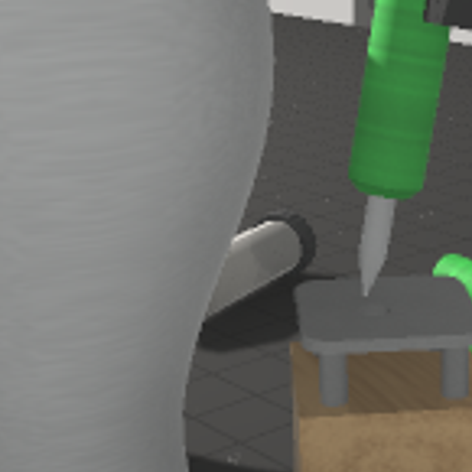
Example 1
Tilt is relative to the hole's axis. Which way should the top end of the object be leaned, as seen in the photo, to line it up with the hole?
Left
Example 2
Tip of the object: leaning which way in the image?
Left
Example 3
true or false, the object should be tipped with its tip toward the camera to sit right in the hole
false
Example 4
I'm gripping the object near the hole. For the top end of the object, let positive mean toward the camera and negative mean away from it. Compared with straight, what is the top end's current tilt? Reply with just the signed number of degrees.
-6
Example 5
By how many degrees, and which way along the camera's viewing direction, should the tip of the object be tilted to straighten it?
6° away from the camera
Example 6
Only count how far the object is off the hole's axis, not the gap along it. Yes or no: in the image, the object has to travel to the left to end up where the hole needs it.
No
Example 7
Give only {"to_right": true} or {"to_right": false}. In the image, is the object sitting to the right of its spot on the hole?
{"to_right": false}
